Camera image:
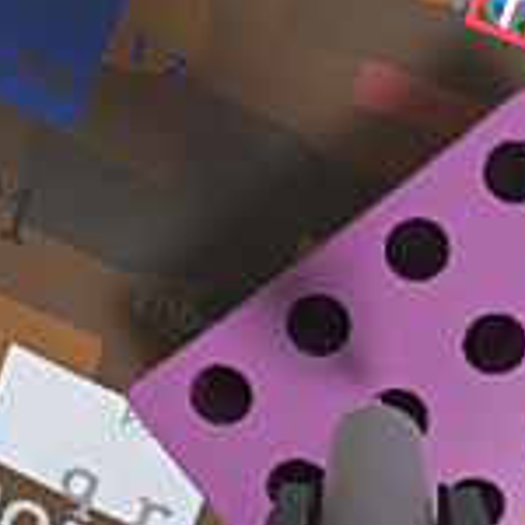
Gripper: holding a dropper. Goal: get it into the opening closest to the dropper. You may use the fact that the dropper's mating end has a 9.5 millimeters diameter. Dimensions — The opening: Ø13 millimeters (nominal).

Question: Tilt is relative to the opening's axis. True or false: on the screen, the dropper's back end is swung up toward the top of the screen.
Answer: False
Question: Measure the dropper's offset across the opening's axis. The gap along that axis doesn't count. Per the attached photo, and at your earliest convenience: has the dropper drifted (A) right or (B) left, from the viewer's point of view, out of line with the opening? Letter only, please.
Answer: B
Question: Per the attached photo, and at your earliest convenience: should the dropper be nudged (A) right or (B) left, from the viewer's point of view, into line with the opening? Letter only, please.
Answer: A
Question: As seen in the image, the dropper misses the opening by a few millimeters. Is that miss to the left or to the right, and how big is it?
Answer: To the left, 4.2 mm
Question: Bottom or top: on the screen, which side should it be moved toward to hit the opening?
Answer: bottom
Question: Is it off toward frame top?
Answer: Yes
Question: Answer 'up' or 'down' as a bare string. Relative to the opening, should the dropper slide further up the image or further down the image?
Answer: down
